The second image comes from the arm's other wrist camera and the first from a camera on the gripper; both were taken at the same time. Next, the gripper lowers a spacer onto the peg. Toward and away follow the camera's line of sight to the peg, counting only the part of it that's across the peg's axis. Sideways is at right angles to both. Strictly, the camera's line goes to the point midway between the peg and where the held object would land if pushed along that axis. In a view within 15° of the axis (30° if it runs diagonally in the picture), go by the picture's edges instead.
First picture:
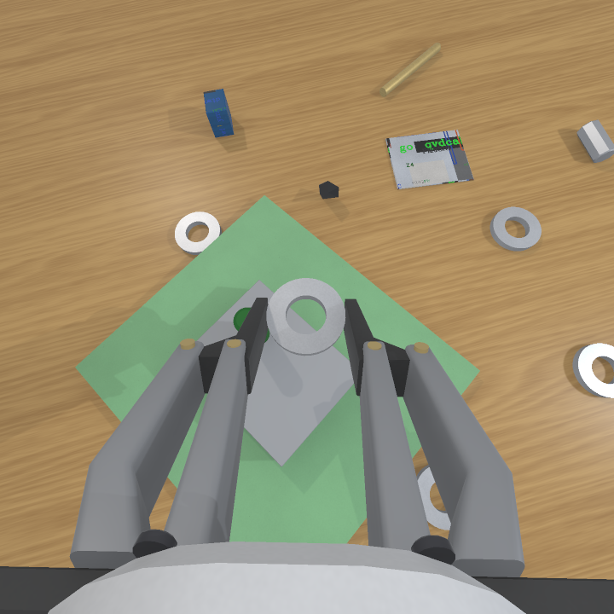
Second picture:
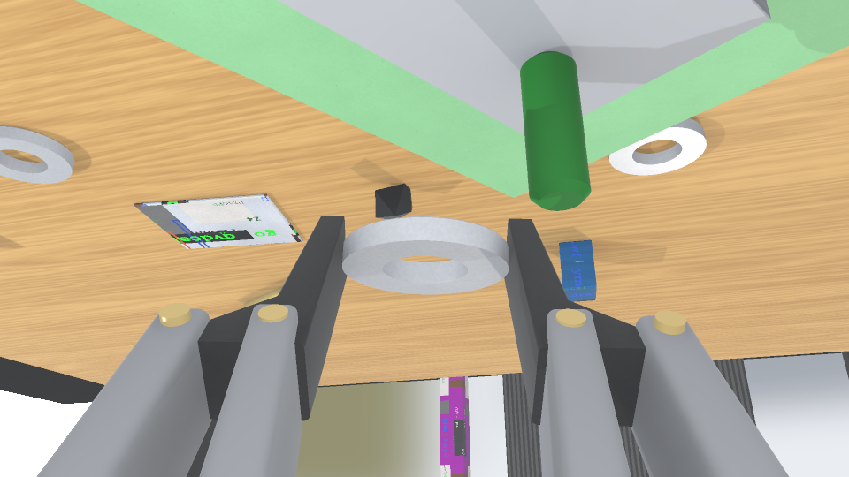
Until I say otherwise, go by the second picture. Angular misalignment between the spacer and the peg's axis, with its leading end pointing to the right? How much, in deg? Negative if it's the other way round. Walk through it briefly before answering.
Leading end at [425, 248]
10 mm back along its center line: [424, 293]
If it were straight, that would be at [425, 292]
The difference has a component of 1.3 px to the left
At about 4.75 px/mm, that's 1.3 / 4.75 = 0.3 mm
Its tail end leans asin(0.3 / 10) = 2° that way, so its leading end points to the right
Answer: 2

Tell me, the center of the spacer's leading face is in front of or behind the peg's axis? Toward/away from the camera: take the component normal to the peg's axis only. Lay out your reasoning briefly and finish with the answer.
The second picture: leading end at [425, 248], peg at [560, 201]
The first picture: leading end at [306, 317], peg at [246, 319]
Let g be the gap along the axis, d the offset away from the second picture's camera, and s the offset to the right in the second picture
s ≈ -30.0 mm
In the second picture it looks 7.1 mm out along the axis: 0.9 g + 0.44 d + 0.05 s = 7.1
In the first picture it looks -17.0 mm out along the axis: 0.32 g + 0.76 d + 0.56 s = -17.0
Solving: g = 12.2 mm, d = -5.4 mm
Answer: In front

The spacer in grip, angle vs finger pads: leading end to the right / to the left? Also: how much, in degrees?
0 degrees

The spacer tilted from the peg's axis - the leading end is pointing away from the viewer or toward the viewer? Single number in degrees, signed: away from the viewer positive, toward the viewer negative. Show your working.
Leading end at [425, 248]
10 mm back along its center line: [424, 293]
If it were straight, that would be at [425, 292]
The difference has a component of 0.6 px away from the viewer
At about 1.64 px/mm, that's 0.6 / 1.64 = 0.4 mm
Its tail end leans asin(0.4 / 10) = 2° that way, so its leading end points toward the viewer
Answer: -2

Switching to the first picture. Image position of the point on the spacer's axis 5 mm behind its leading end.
[305, 314]

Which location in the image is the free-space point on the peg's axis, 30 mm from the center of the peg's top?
[230, 301]

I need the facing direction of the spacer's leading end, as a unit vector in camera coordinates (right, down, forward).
[0.00, 0.32, 0.95]

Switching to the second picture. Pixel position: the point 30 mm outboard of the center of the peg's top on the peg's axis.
[573, 330]

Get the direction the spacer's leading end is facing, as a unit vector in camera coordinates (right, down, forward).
[0.02, -0.93, 0.37]

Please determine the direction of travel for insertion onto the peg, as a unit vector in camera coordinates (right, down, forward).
[-0.01, -0.91, 0.40]

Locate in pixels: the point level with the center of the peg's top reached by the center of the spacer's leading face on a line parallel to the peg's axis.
[425, 198]

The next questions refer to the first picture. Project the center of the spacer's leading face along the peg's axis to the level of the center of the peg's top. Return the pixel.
[306, 323]

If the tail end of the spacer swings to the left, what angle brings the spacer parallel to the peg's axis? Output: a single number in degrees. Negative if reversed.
2

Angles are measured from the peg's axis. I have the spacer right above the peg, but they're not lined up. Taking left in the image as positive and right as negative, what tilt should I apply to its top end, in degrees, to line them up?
2°
